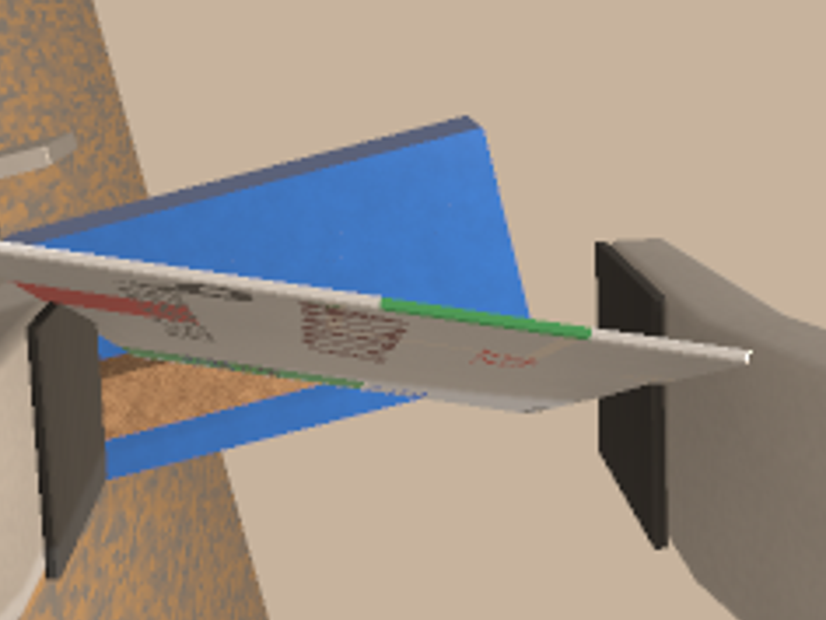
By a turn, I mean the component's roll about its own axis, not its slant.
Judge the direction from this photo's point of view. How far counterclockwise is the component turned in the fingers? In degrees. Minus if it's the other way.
-10.7
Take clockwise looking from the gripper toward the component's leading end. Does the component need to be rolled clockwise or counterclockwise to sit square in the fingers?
counterclockwise
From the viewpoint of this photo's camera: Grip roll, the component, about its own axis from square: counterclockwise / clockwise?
clockwise
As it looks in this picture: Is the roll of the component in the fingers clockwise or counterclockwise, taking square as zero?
clockwise
